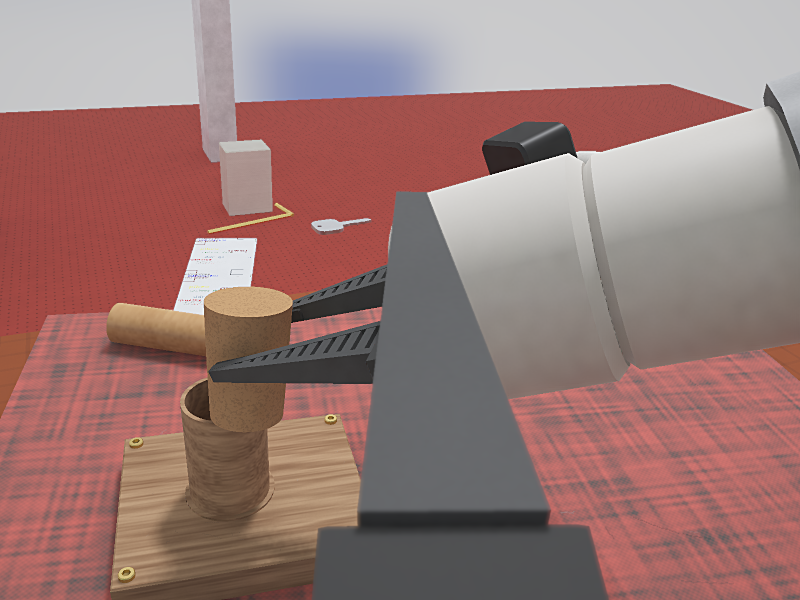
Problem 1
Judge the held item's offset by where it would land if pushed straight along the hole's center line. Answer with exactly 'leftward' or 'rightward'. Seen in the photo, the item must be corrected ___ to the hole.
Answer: leftward
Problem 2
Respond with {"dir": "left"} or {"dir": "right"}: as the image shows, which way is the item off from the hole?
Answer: {"dir": "right"}
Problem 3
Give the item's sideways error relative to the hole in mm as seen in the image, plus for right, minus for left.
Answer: +8.4 mm
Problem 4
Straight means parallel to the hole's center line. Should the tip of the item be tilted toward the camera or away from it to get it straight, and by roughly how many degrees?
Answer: Away from the camera, 8°
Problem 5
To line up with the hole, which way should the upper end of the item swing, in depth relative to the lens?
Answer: Toward the lens
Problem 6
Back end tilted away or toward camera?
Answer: away
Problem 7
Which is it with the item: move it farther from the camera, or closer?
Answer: Move it farther from the camera, 14.9 mm.
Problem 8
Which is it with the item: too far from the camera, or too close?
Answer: Too close to the camera, 14.9 mm.
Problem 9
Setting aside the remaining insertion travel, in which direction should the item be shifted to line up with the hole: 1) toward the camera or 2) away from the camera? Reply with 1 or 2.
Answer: 2
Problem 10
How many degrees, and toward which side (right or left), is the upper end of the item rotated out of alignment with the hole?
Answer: 4° to the right
